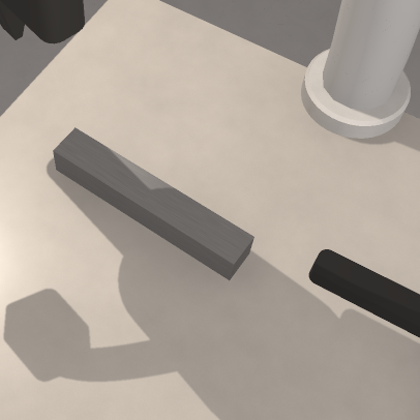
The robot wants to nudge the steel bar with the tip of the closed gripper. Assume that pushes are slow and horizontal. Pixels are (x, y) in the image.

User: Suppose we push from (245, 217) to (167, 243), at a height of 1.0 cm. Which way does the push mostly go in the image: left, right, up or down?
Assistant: left

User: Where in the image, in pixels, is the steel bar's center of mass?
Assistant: (149, 201)

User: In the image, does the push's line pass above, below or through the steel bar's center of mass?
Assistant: Below it

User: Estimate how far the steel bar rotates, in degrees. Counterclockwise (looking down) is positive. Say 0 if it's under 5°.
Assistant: -27
